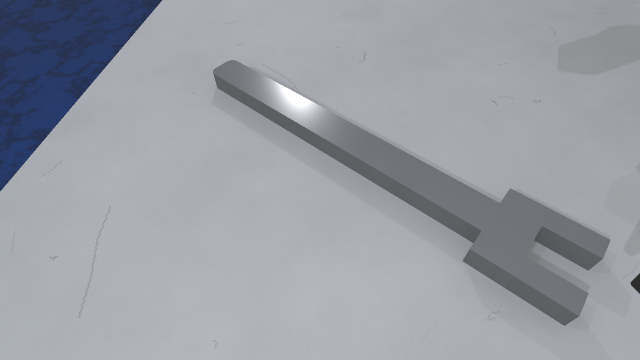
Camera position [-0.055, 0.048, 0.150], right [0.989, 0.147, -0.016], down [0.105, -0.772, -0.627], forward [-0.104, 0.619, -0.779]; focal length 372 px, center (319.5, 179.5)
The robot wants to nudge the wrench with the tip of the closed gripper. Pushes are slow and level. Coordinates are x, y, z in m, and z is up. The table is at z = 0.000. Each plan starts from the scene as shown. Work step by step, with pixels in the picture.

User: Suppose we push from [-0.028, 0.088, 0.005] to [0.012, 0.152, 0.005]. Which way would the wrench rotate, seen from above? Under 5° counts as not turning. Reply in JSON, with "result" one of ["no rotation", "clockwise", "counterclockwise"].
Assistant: Center of mass: [378, 161]
Path: [417, 354] to [503, 219]
Looking along the push, its line passes 0.064 m right of the center of mass.
Pushing on the right turns it counterclockwise.
Answer: {"result": "counterclockwise"}

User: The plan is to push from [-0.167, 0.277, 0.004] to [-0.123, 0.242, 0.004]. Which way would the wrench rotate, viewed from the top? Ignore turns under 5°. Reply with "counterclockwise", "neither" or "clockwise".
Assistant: Center of mass: [378, 161]
Path: [216, 45] to [263, 79]
The line of the push goes through the center of mass.
That leaves almost no lever to turn it.
Answer: neither

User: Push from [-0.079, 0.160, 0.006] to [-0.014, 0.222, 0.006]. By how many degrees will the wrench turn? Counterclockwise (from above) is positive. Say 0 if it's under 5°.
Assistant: Center of mass: [378, 161]
Path: [310, 184] to [438, 111]
Looking along the push, its line passes 0.008 m left of the center of mass.
Pushing on the left turns it clockwise.
Answer: -35
